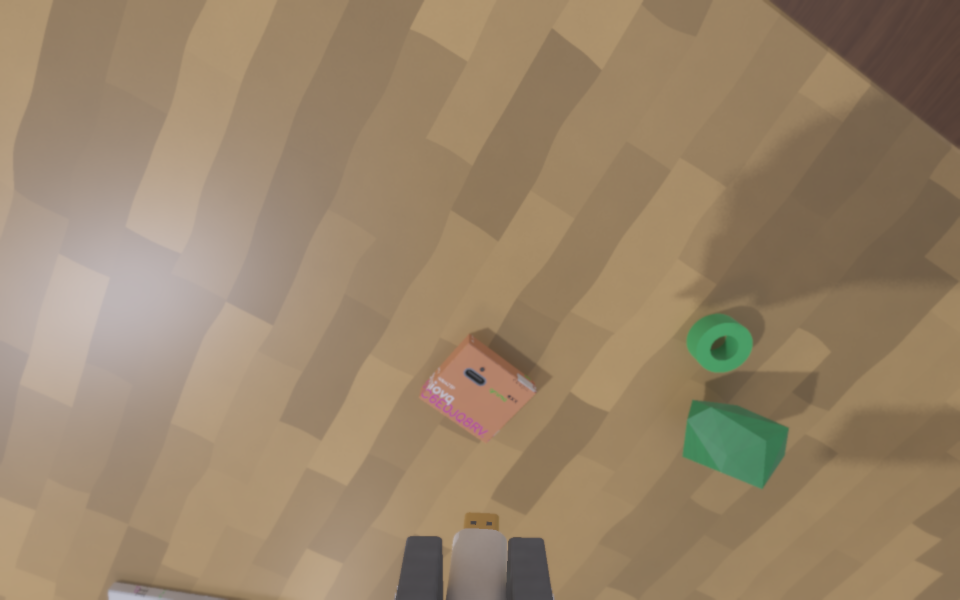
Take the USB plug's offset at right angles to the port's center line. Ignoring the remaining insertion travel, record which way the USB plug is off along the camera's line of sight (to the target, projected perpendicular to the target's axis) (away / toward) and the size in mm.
Toward, 3 mm

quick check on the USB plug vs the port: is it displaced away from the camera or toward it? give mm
toward the camera, 3 mm

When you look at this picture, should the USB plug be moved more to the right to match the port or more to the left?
left

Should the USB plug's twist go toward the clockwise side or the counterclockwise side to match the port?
clockwise

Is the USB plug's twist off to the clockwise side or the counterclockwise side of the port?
counterclockwise

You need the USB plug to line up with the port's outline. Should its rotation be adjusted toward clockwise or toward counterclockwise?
It should be adjusted toward clockwise.

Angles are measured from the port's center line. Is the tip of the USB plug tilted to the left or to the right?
The tip is tilted to the right.

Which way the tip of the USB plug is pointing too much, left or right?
It points too much to the right.

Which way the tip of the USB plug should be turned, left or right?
It should be turned to the left.
